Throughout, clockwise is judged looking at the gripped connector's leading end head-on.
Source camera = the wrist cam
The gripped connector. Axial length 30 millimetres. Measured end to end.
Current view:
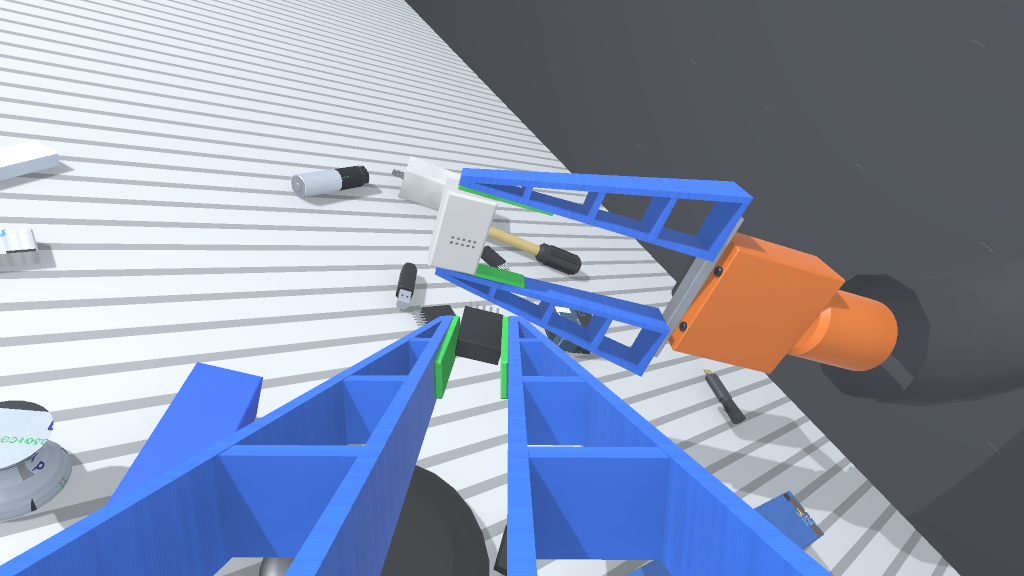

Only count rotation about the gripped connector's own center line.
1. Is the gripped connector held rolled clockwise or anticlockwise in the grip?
anticlockwise
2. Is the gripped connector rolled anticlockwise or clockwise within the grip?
anticlockwise
